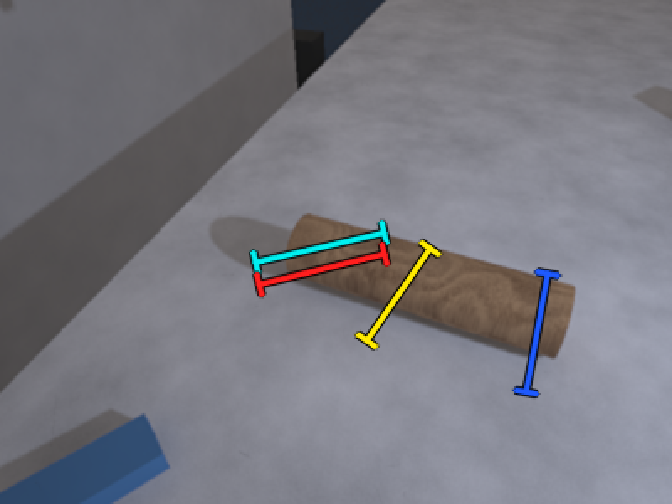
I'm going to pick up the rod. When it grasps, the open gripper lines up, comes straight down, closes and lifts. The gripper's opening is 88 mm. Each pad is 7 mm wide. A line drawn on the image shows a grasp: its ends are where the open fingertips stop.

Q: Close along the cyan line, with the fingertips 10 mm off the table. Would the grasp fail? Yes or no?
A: Yes
